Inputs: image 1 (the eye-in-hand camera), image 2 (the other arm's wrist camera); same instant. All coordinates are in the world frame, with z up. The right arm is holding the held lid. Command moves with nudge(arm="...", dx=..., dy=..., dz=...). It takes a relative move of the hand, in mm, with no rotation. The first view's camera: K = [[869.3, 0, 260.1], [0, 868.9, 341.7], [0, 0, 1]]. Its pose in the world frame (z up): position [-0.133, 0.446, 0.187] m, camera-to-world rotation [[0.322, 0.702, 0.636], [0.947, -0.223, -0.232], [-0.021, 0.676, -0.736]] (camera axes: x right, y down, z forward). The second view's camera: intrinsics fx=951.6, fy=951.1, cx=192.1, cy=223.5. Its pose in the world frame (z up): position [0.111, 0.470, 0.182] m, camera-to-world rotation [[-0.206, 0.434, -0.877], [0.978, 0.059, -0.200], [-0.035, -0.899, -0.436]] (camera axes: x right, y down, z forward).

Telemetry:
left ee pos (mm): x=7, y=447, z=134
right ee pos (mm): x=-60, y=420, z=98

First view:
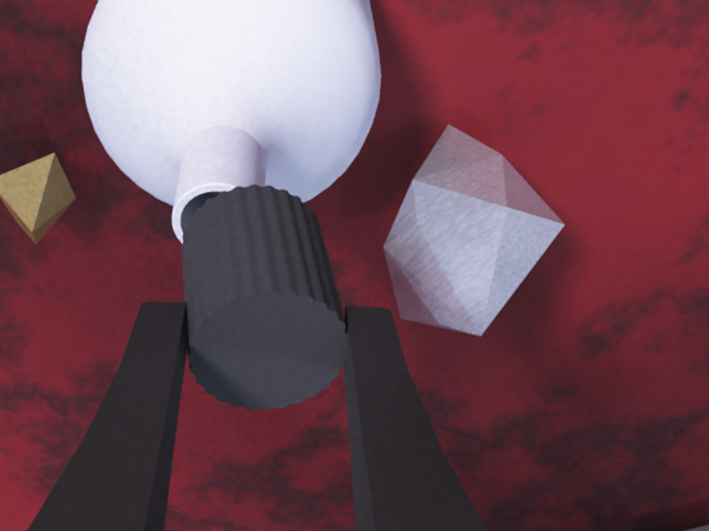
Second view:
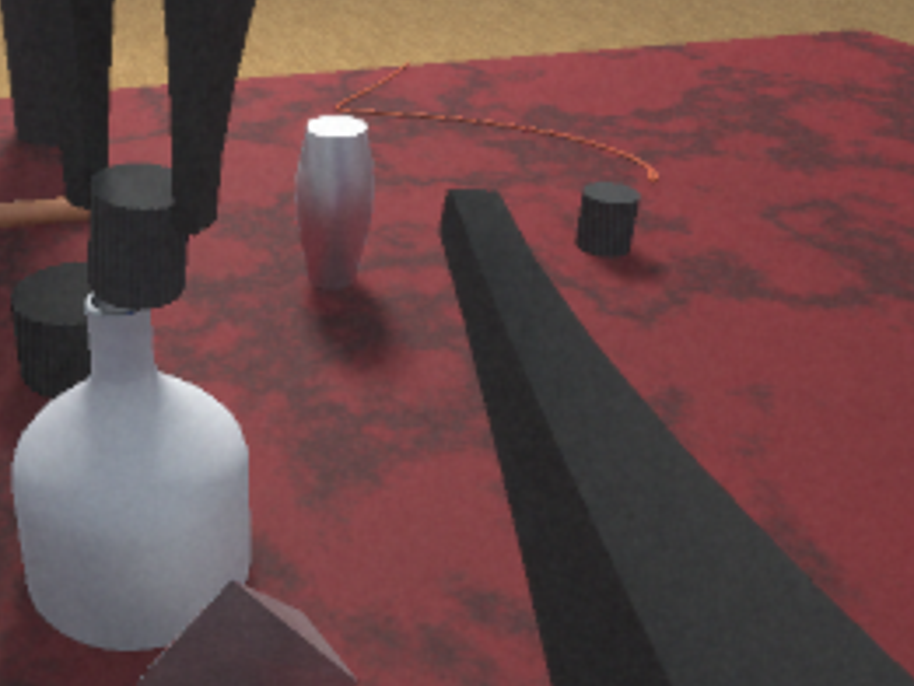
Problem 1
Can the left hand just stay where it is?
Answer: nudge(arm="left", dx=0, dy=0, dz=0)
